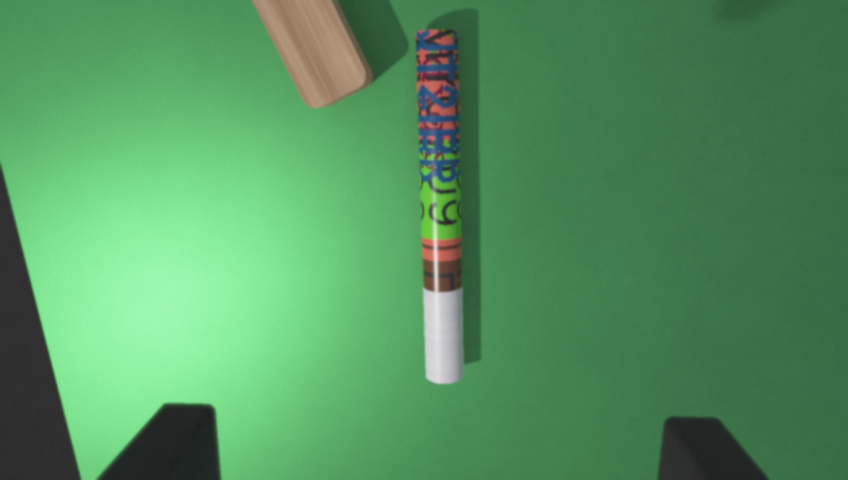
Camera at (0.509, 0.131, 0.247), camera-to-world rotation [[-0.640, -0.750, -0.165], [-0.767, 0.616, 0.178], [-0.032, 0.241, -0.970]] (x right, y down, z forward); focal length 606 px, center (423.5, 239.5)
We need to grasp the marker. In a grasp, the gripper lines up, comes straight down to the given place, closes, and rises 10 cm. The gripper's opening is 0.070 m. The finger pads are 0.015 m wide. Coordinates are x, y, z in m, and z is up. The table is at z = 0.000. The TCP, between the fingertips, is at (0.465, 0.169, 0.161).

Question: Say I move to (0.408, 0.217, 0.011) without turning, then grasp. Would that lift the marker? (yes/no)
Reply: no

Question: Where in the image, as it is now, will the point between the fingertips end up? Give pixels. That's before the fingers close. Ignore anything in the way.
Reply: (438, 405)

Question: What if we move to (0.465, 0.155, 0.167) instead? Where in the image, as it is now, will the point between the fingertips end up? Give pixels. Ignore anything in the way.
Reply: (507, 431)

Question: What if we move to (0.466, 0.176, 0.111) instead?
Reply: (413, 348)

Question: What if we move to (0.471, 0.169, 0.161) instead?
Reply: (410, 430)

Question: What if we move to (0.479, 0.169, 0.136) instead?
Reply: (391, 333)

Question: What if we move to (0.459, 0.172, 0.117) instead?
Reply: (445, 373)
